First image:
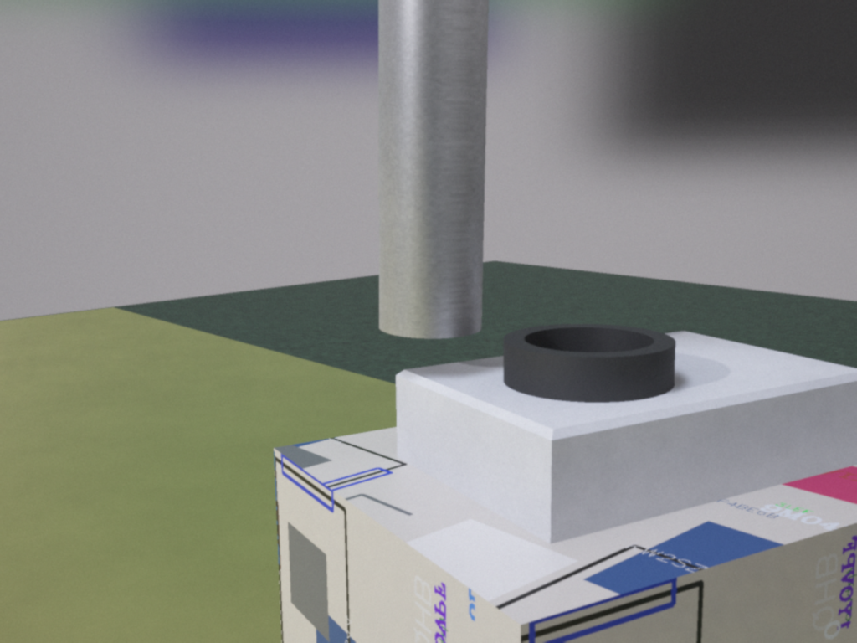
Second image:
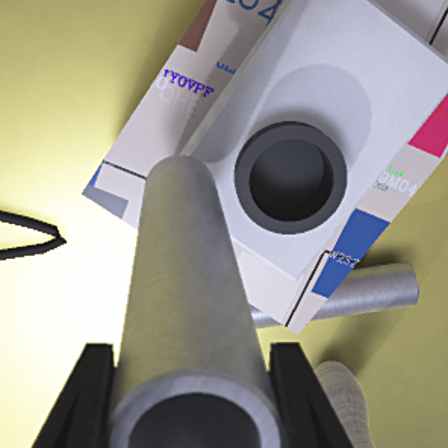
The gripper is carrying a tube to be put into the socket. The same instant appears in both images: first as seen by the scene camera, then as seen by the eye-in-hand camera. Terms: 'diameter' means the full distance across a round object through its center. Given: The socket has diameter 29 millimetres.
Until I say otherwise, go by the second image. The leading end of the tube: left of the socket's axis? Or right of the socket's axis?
Left
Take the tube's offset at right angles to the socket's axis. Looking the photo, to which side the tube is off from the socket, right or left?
Left
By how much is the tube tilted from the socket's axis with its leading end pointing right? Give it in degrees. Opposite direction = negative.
-2
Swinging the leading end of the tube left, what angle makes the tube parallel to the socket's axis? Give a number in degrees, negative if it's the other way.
-2
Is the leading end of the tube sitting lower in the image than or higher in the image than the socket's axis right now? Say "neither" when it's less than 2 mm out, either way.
Lower
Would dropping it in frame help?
No
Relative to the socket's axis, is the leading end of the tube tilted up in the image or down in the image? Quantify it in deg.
1° up
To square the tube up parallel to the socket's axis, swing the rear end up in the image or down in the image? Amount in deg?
1° up
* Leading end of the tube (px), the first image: (430, 327)
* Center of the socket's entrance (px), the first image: (588, 339)
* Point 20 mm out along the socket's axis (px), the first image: (590, 250)
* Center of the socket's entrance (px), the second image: (291, 181)
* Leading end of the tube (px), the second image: (180, 190)
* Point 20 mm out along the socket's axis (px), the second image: (301, 195)
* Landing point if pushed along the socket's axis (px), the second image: (180, 189)
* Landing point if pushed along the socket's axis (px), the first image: (430, 329)
